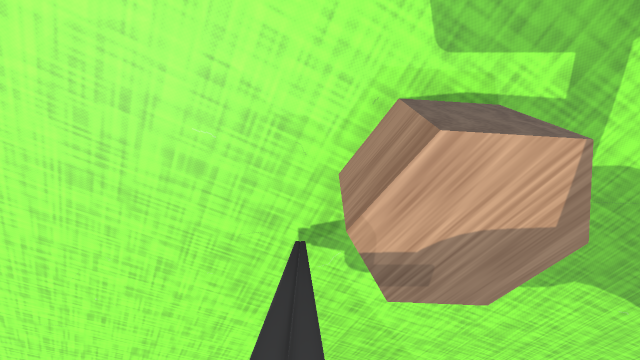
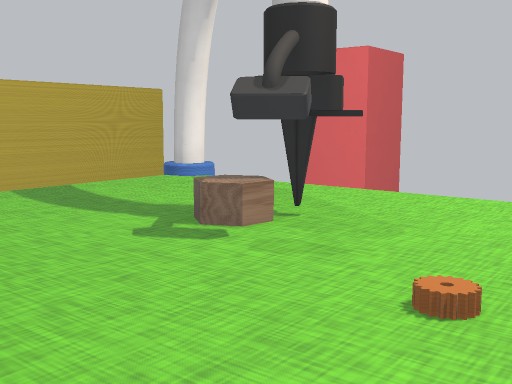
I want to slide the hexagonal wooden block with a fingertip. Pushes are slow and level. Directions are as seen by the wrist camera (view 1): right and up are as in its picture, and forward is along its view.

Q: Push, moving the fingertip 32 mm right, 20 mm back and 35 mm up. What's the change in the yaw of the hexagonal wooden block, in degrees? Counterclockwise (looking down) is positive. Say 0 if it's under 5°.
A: -25
